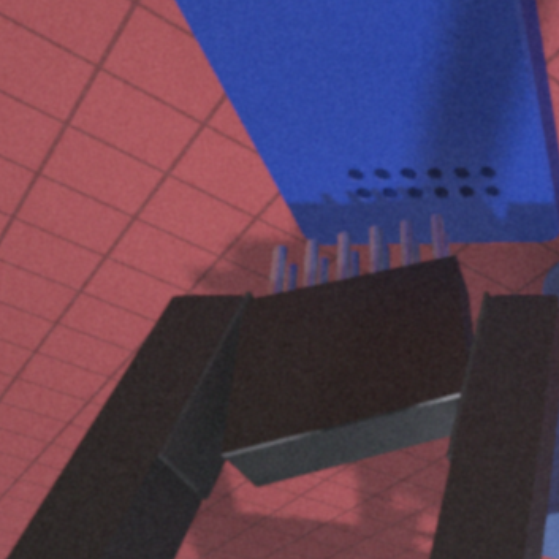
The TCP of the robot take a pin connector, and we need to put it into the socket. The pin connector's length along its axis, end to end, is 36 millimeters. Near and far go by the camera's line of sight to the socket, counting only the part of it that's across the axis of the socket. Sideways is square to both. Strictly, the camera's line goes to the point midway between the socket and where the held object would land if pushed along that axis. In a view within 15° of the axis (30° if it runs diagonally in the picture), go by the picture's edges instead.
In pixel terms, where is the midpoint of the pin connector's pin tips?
[364, 242]
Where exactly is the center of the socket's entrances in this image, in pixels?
[424, 183]
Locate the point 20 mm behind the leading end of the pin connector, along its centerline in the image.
[363, 341]
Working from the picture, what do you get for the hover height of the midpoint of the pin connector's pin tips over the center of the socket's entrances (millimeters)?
17
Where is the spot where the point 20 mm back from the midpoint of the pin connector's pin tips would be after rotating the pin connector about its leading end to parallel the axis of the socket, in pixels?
[323, 342]
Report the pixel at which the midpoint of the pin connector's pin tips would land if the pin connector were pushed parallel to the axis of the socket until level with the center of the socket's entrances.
[392, 174]
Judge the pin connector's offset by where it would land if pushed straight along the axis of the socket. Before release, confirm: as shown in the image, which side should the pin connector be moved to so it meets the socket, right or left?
Right
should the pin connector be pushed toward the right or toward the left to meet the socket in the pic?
toward the right
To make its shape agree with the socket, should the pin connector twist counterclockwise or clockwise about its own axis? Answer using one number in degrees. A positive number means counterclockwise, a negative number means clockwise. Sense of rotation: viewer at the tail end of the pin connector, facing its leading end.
1.3
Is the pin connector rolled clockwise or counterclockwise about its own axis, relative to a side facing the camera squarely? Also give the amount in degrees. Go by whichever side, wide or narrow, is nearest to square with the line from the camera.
16.0° counterclockwise
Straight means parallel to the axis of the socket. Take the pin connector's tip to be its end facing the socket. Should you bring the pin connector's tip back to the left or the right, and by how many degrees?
The right, 15.7°
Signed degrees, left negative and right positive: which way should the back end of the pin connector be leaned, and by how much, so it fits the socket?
-15.7°
